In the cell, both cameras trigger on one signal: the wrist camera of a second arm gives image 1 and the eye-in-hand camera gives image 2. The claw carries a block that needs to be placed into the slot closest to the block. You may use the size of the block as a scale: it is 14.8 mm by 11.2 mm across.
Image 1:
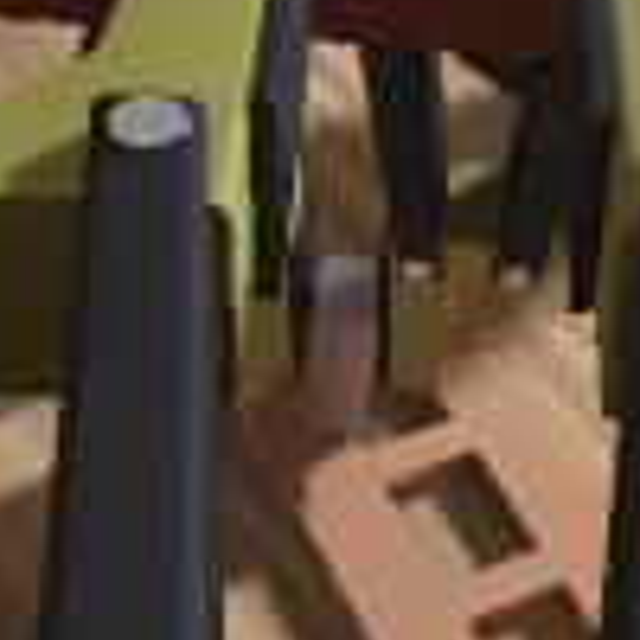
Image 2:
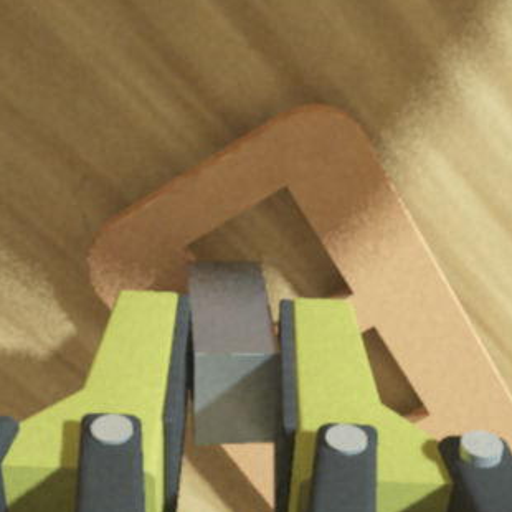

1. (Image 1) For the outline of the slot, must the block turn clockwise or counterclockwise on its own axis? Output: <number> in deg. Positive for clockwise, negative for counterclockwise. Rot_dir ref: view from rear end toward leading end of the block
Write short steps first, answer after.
Across its leading end, its midline runs from (304, 390) to (368, 399)
Matched to the slot, that would run from (307, 404) to (365, 385)
So it's rolled about 33° clockwise
So: -33

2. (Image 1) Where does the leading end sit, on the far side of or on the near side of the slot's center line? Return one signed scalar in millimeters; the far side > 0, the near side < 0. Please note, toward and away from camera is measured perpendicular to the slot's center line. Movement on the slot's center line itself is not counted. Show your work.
Image 1: leading end at (336, 395), slot at (381, 389)
Image 2: leading end at (222, 303), slot at (270, 271)
Let g be the gap along the axis, d the offset away from image 1's camera, and s the offset to the right in image 1
s ≈ -7.5 mm
In image 1 it looks -2.1 mm out along the axis: 0.66 g + 0.75 d + 0.01 s = -2.1
In image 2 it looks 3.1 mm out along the axis: 0.48 g - 0.85 d + 0.21 s = 3.1
Solving: g = 1.9 mm, d = -4.4 mm
So: -4.4
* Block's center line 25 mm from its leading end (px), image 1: (349, 294)
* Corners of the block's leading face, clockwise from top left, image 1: (310, 358), (373, 367), (363, 433), (298, 423)
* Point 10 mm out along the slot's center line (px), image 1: (386, 350)
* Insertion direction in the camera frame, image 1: [-0.12, 0.79, 0.60]
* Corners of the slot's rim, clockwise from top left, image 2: (181, 247), (286, 185), (354, 293), (255, 349)
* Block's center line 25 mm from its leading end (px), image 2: (235, 395)
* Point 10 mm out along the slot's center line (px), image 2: (277, 303)
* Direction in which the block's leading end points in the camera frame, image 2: [-0.08, -0.55, 0.83]
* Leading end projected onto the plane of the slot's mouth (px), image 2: (221, 297)
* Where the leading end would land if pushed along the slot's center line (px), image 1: (335, 402)
